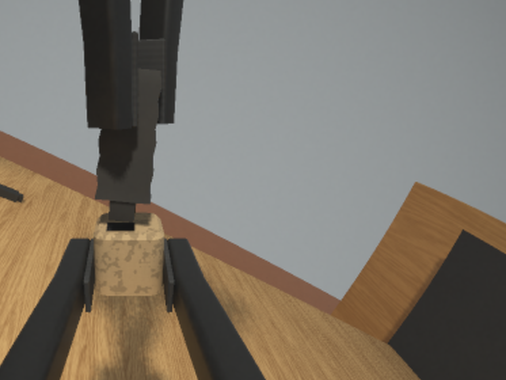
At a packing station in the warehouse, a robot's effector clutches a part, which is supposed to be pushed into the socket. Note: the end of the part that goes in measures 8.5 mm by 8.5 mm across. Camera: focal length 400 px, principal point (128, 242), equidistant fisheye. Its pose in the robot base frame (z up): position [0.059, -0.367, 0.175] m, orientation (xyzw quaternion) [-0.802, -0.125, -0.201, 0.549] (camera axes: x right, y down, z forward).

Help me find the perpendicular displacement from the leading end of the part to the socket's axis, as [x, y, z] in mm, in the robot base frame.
[-0.4, -0.1, -0.2]
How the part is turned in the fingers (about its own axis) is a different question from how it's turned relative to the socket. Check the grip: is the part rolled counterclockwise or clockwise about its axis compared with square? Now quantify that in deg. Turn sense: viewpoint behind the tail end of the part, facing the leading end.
counterclockwise, 28.1 deg
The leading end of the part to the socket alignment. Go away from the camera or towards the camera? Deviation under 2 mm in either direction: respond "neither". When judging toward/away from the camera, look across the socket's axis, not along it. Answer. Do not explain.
neither
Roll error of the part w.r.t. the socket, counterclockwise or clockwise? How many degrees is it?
clockwise, 4.7 deg
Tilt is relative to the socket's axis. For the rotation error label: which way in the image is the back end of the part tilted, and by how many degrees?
Right, 4.7°
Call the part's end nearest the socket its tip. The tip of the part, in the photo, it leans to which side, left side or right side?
left
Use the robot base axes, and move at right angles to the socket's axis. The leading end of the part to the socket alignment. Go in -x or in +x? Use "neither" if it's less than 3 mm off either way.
neither
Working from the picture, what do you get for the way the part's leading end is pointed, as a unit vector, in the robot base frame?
[0.38, -0.02, -0.92]
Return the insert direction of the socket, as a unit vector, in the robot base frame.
[0.46, 0.00, -0.89]
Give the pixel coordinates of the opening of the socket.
(120, 226)
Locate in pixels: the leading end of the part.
(122, 218)
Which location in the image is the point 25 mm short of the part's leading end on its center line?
(127, 145)
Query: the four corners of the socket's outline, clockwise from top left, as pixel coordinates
(108, 222), (134, 222), (134, 231), (106, 231)
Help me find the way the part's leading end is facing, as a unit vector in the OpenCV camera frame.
[-0.08, 0.93, 0.35]
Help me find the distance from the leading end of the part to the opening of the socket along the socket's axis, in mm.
3.1 mm
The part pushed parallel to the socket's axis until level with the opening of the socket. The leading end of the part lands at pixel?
(122, 226)
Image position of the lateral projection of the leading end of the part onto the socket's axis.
(120, 218)
